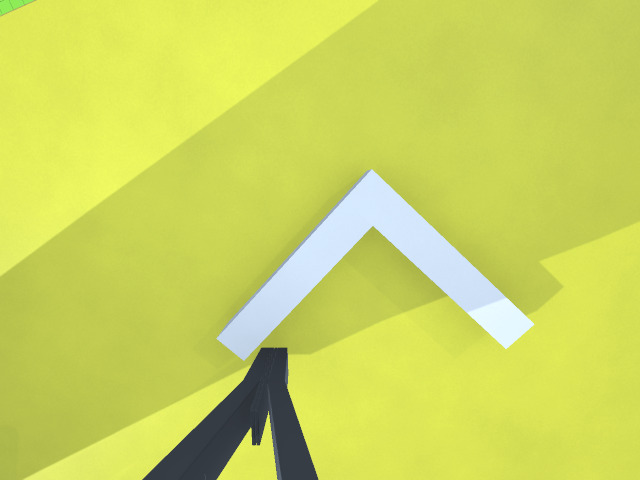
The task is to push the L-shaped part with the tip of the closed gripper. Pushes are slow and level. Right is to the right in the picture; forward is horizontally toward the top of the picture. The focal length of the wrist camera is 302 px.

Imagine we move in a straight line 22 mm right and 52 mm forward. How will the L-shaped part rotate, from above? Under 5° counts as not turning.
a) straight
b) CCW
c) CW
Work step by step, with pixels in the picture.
The push goes from (274, 360) to (324, 245).
In the picture, it goes mostly up.
The center of mass is at (369, 268).
The push's line passes left of the center of mass.
Pushing up, left of the center of mass, turns it clockwise.
Answer: c

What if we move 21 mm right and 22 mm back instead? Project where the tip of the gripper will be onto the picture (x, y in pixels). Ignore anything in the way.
(323, 406)

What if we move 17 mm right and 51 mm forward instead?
(312, 247)

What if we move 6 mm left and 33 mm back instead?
(263, 426)

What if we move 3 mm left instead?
(267, 360)
